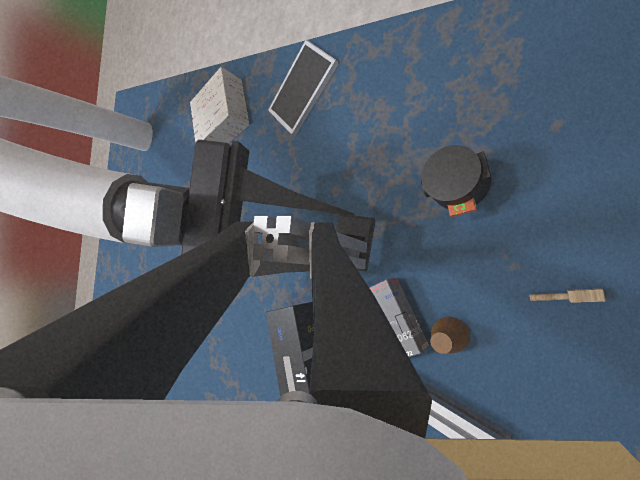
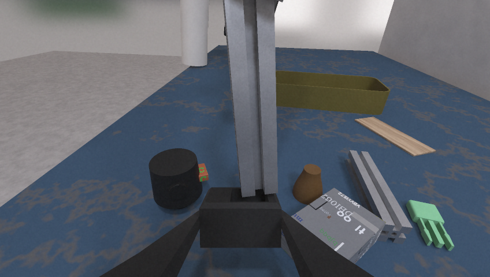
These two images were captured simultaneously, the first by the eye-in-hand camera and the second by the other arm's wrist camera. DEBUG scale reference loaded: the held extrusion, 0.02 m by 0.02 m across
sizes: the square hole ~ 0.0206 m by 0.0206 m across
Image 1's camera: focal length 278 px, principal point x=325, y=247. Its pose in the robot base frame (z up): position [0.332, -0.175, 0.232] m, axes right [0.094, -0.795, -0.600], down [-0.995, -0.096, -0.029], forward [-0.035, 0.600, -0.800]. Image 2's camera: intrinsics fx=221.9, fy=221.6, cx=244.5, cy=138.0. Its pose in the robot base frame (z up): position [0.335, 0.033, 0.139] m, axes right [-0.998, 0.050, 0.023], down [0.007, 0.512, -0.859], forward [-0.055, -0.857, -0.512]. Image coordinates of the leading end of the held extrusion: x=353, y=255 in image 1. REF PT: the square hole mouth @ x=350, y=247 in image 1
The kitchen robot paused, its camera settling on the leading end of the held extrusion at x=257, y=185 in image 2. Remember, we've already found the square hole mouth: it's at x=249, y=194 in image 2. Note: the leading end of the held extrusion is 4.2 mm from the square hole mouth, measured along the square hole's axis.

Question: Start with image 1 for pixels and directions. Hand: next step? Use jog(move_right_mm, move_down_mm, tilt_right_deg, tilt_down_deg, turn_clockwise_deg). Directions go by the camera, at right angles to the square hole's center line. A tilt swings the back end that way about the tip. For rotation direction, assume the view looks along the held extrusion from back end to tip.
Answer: jog(-3.4, -5.6, 14, 6, 6)

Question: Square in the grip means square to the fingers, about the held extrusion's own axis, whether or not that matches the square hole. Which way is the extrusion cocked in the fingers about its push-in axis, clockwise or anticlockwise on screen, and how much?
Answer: clockwise, 4.9°
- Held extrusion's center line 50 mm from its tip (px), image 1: x=324, y=249
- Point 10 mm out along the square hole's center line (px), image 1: x=348, y=248
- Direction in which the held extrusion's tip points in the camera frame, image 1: [0.45, 0.10, 0.89]
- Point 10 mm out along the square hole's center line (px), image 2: x=249, y=177
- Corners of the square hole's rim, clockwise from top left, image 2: x=232, y=188, x=265, y=188, x=268, y=201, x=229, y=201
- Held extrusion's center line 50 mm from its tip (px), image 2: x=252, y=101
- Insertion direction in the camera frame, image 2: [0.00, 0.99, 0.11]
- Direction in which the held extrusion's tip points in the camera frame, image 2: [0.07, 0.93, 0.36]
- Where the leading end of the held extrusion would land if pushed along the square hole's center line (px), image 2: x=257, y=192
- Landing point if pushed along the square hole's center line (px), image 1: x=354, y=254
